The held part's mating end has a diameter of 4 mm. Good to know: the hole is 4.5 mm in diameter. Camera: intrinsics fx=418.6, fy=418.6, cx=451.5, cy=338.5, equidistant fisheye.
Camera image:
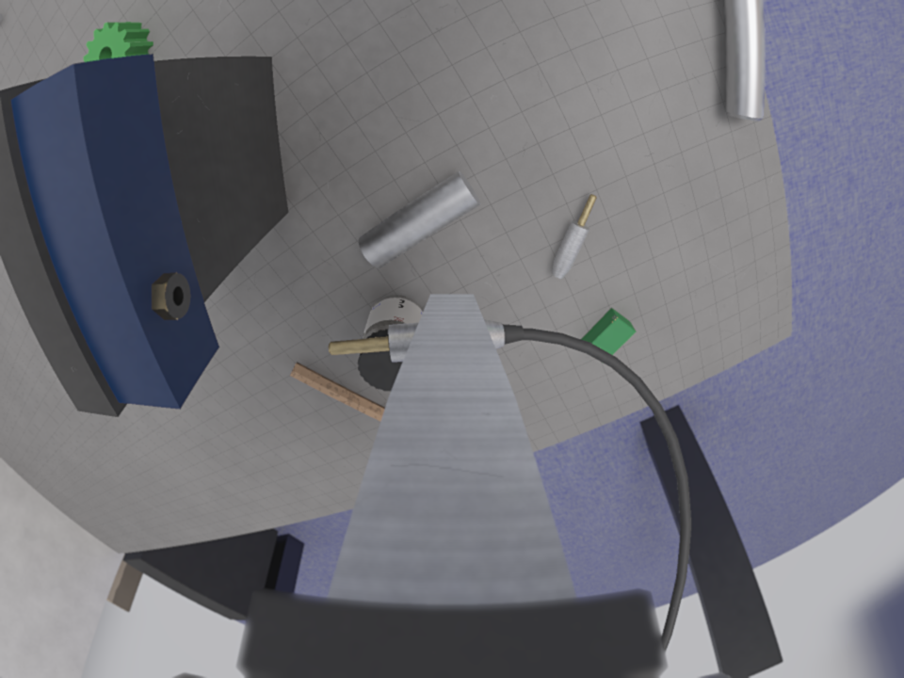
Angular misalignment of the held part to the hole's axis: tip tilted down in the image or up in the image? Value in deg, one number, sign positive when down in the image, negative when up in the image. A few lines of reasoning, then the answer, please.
Tip at (329, 348)
30 mm back along its center line: (432, 340)
If it were straight, that would be at (433, 349)
The difference has a component of 9.2 px up in the image
At about 3.54 px/mm, that's 9.2 / 3.54 = 2.6 mm
Its back end leans asin(2.6 / 30) = 5° that way, so its tip points down in the image
Answer: 5
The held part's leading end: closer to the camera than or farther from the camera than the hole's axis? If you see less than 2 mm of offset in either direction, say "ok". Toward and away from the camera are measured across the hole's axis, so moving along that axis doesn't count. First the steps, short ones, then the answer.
Tip at (329, 348), hole at (178, 296)
Gap along the axis ≈ 26.6 mm
Pushed straight in, it lands at (248, 347)
Its miss has a component of 69.3 px farther from the camera
Scale that way ≈ 1.89 px/mm
Offset = 69.3 / 1.89 = 36.7 mm
Answer: Farther
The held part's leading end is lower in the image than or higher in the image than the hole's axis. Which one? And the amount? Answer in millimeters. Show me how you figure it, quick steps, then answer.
Tip at (329, 348), hole at (178, 296)
Gap along the axis ≈ 26.6 mm
Pushed straight in, it lands at (248, 347)
Its miss has a component of 50.6 px down in the image
Scale that way ≈ 3.79 px/mm
Offset = 50.6 / 3.79 = 13.4 mm
Answer: Lower, 13.4 mm
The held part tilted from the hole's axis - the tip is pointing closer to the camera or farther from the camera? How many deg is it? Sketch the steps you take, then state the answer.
If it were straight, the held part would be seen about 74° from end-on
It's seen about 77° from end-on
Its back end leans 77 - 74 = 3° farther from the camera, so its tip points closer to the camera
Answer: Closer, 3°
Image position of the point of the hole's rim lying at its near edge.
(172, 295)
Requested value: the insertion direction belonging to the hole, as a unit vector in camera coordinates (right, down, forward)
[-1.00, -0.01, -0.01]
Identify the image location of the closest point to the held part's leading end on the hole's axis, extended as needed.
(280, 292)
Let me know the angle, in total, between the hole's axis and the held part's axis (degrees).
6°
